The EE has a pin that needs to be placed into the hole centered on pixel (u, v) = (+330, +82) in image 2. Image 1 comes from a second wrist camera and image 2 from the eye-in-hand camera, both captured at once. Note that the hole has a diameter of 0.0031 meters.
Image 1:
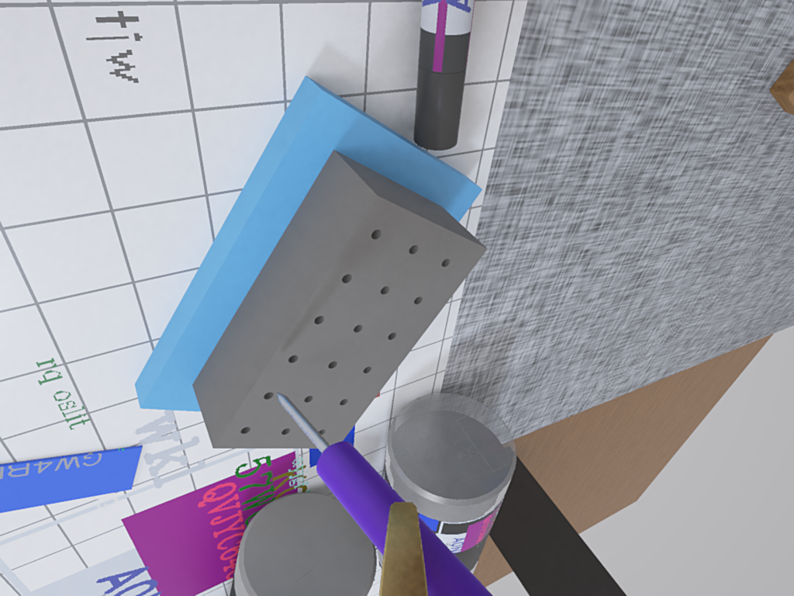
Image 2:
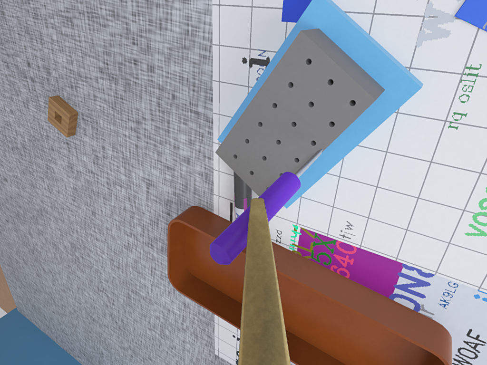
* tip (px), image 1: (277, 392)
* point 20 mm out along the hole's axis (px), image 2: (317, 89)
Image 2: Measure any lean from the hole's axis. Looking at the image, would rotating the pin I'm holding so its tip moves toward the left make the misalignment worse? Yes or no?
No
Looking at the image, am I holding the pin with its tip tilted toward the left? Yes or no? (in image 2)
No
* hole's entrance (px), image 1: (285, 431)
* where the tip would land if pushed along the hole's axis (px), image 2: (327, 143)
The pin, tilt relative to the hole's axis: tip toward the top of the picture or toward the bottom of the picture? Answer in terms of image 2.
up
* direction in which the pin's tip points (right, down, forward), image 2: [0.61, -0.54, 0.58]
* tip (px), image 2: (322, 148)
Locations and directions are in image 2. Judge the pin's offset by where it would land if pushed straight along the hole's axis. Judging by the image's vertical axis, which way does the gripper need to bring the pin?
Up
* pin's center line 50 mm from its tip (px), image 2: (267, 205)
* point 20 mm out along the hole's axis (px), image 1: (308, 481)
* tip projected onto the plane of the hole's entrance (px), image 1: (267, 371)
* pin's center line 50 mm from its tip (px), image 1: (382, 514)
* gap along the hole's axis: 8.7 mm
